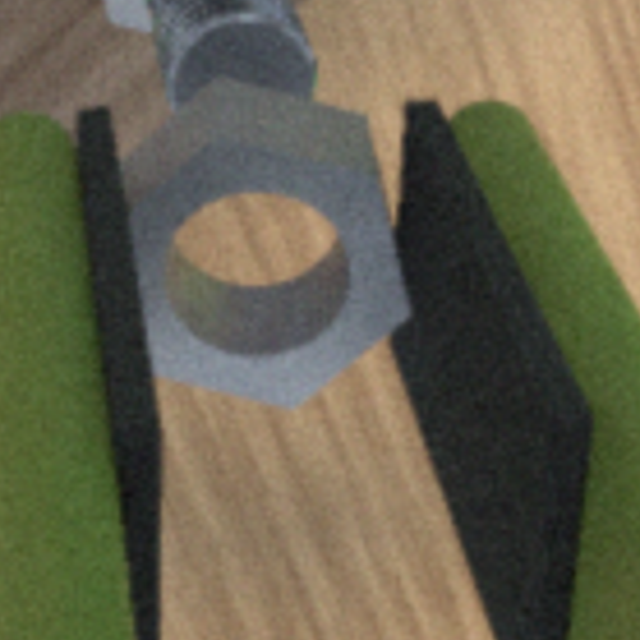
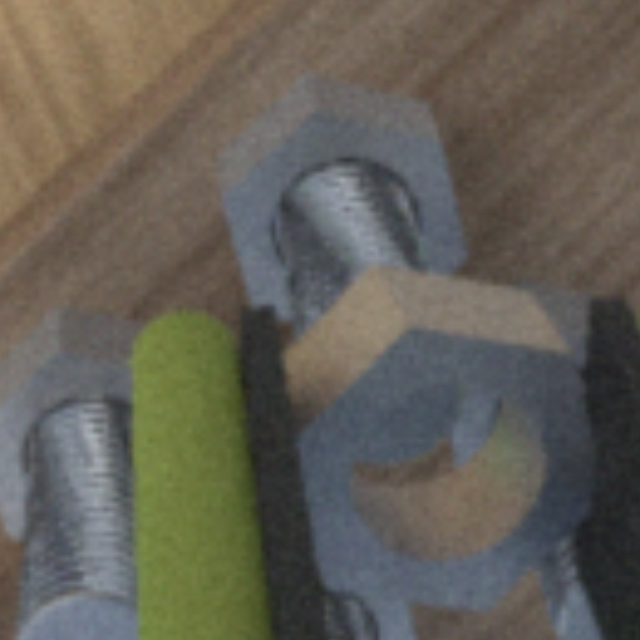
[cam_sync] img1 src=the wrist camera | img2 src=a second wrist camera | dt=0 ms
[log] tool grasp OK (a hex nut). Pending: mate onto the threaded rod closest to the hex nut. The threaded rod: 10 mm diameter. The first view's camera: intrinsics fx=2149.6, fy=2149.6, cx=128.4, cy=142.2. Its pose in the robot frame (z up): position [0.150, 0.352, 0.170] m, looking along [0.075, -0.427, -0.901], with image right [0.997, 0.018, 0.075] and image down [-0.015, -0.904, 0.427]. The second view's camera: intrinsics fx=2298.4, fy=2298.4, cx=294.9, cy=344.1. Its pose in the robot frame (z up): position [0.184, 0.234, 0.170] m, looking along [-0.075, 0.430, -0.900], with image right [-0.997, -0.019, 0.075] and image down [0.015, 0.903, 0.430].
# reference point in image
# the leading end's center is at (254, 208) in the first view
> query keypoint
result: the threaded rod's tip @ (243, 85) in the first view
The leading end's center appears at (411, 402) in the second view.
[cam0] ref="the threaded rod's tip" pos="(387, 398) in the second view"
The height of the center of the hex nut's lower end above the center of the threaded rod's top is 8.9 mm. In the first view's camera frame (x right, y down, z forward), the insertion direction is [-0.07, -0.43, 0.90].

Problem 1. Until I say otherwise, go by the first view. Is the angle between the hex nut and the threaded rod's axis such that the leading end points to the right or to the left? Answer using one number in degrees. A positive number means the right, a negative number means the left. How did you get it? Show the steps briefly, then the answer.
Leading end at (254, 208)
10 mm back along its center line: (257, 289)
If it were straight, that would be at (277, 288)
The difference has a component of 19.5 px to the left
At about 17.67 px/mm, that's 19.5 / 17.67 = 1.1 mm
Its back end leans asin(1.1 / 10) = 6° that way, so its leading end points to the right
Answer: +6

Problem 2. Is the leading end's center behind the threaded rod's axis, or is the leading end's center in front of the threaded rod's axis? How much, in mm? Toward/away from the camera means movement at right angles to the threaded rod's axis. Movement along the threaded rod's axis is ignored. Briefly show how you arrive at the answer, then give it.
The first view: leading end at (254, 208), threaded rod at (243, 85)
The second view: leading end at (411, 402), threaded rod at (387, 398)
Let g be the gap along the axis, d the offset away from the first view's camera, and s the offset to the right in the first view
s ≈ -1.4 mm
In the first view it looks 7.3 mm out along the axis: 0.42 g + 0.91 d + 0.01 s = 7.3
In the second view it looks 0.6 mm out along the axis: 0.46 g - 0.88 d + 0.04 s = 0.6
Solving: g = 8.9 mm, d = 3.9 mm
Answer: behind, 3.9 mm

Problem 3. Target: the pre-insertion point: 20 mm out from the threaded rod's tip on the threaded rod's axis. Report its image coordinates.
(287, 231)

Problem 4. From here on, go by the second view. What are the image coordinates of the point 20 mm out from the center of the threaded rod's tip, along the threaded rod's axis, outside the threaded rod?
(429, 568)

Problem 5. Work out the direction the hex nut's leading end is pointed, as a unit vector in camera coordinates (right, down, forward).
[-0.19, -0.42, 0.89]

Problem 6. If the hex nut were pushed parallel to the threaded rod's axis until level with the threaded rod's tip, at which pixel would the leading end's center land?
(393, 335)

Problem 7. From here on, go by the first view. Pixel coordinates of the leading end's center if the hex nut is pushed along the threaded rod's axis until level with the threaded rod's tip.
(237, 145)

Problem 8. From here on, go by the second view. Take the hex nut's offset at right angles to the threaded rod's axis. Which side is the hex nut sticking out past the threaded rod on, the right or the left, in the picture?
right

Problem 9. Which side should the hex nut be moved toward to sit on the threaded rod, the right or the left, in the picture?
left

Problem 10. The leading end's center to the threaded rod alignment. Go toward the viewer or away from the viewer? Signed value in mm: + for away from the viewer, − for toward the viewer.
+4.0
